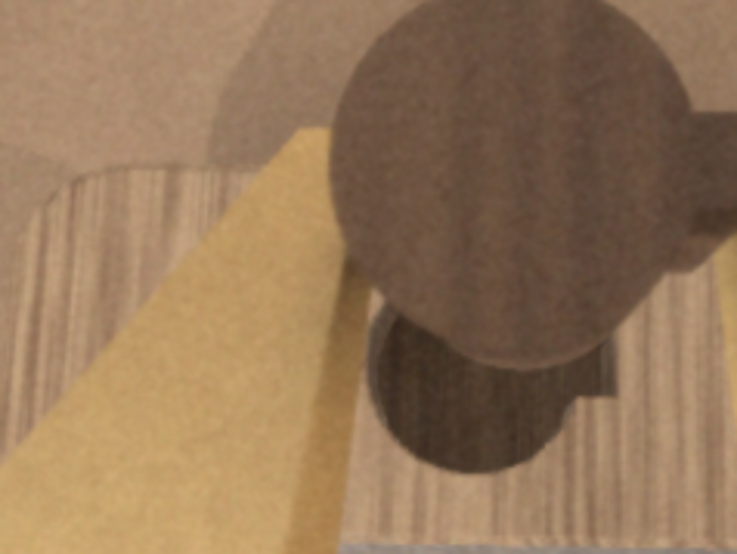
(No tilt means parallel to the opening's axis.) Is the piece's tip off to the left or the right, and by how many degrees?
The right, 2°

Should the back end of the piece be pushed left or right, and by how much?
Right, 2°

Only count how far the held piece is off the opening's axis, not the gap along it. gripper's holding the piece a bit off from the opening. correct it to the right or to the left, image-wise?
to the left

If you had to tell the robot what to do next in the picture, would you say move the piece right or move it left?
I'd say move it left.

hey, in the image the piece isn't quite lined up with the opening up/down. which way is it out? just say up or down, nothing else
up

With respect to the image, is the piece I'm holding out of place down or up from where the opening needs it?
up

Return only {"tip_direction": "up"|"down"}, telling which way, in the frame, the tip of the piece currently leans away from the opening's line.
{"tip_direction": "up"}

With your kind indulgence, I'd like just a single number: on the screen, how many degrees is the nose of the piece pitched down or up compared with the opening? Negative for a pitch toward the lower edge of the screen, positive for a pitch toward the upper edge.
+2°

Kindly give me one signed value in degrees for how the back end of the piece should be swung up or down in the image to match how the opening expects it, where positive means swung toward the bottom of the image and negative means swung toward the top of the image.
-2°
